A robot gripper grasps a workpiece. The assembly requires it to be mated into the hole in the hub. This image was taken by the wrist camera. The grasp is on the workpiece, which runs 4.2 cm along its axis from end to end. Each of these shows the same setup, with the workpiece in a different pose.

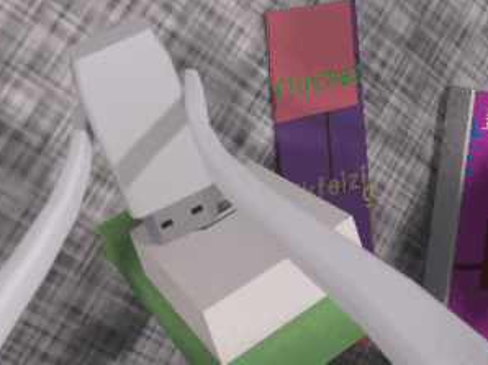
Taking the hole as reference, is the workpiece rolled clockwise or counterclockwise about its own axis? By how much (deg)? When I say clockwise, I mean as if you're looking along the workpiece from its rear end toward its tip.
Clockwise, 13°

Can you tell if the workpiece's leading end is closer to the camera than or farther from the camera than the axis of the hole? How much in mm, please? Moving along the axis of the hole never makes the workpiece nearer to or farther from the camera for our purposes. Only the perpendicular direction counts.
Closer, 2 mm

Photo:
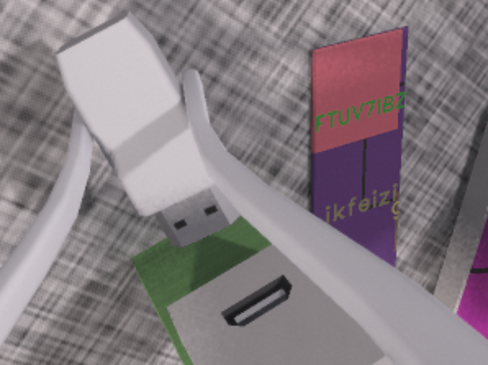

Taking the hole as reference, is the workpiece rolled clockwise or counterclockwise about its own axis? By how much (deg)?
Clockwise, 20°

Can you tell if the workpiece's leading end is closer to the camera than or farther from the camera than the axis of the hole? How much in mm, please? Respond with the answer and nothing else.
Closer, 1 mm

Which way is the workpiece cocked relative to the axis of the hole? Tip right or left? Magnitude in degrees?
Right, 9°

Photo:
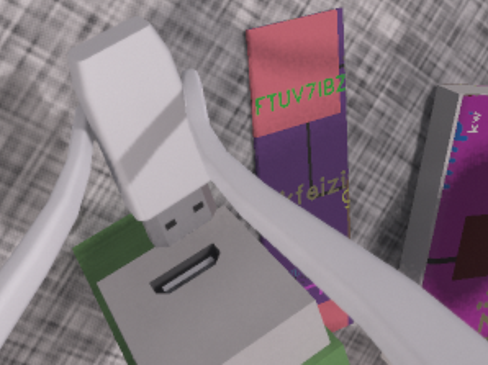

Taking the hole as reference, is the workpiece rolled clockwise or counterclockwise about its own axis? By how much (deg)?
Counterclockwise, 2°

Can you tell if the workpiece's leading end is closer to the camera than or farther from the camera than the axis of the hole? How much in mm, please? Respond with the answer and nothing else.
Farther, 1 mm

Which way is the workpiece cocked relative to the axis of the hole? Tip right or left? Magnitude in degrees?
0°

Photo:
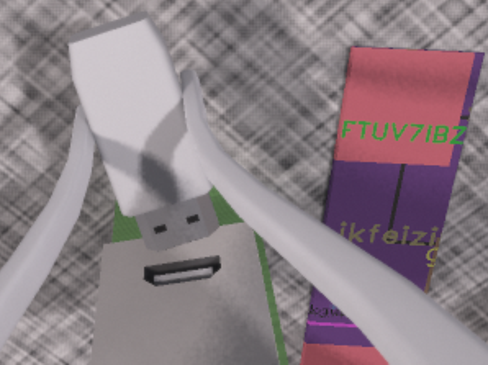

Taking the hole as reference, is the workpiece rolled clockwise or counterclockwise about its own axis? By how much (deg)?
Counterclockwise, 4°

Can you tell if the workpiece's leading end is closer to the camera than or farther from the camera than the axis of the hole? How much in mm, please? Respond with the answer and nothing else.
0 mm

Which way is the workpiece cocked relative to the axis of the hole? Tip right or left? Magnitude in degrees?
Right, 5°
